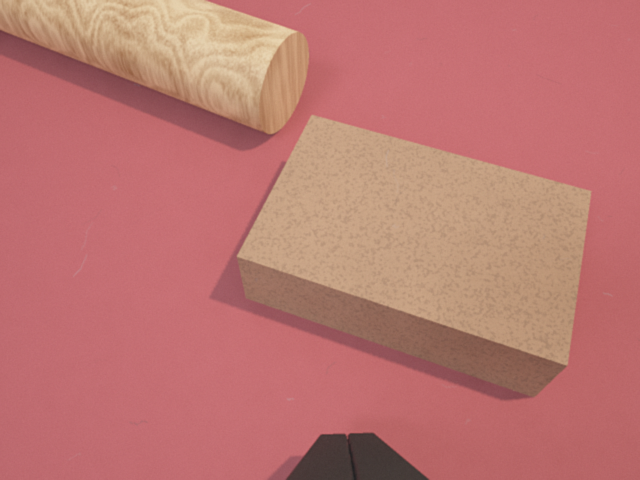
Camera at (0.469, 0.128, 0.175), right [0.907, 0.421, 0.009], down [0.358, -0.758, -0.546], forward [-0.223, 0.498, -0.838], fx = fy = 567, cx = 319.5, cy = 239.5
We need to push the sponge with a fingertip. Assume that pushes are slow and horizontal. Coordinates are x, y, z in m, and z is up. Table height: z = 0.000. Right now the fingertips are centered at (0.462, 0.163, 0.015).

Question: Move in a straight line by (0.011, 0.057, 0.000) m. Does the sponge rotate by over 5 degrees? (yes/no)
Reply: yes
